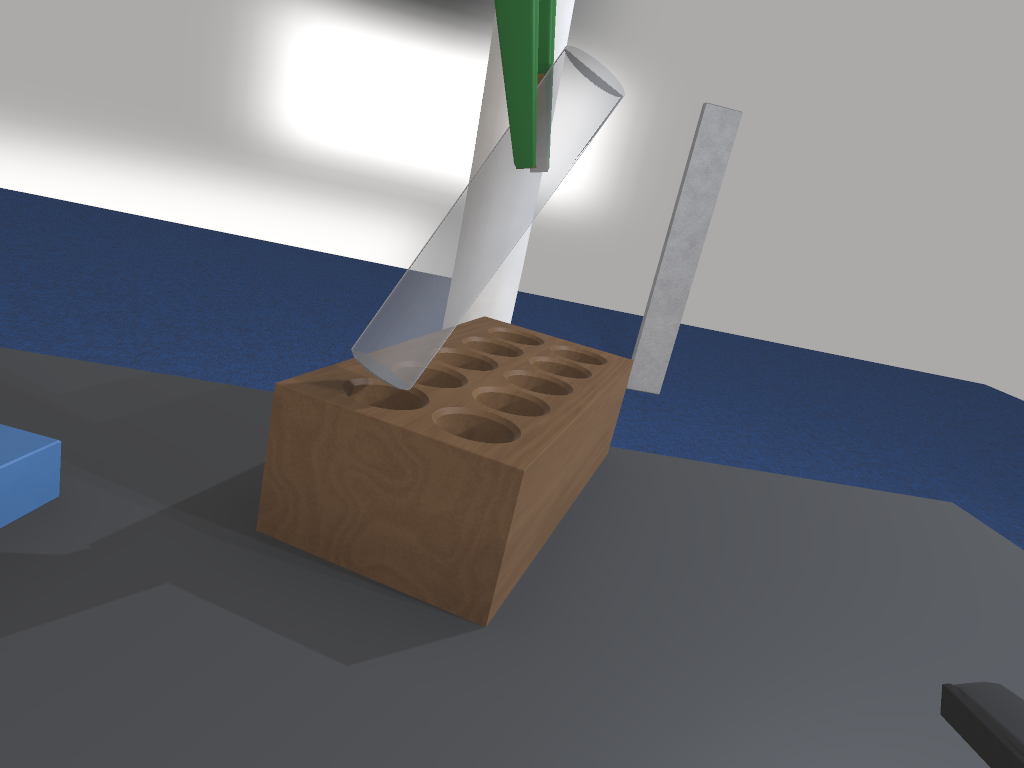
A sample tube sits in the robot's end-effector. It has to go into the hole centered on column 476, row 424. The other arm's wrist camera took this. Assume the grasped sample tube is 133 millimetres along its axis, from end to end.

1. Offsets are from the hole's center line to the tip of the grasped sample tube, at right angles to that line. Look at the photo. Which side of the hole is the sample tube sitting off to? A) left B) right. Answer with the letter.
A
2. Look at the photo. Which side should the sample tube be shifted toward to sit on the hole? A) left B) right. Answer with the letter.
B
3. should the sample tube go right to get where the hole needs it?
yes
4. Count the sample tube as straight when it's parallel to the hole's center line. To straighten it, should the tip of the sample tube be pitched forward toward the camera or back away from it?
The tip should be pitched back away from the camera.
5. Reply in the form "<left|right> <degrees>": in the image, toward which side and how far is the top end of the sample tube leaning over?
right 24
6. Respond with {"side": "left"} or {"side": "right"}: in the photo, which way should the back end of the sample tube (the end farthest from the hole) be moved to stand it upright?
{"side": "left"}
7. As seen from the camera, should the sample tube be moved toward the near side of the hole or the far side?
near
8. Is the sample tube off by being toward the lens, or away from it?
Away from the lens, 13.7 mm.
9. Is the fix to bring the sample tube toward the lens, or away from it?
Toward the lens, 13.7 mm.
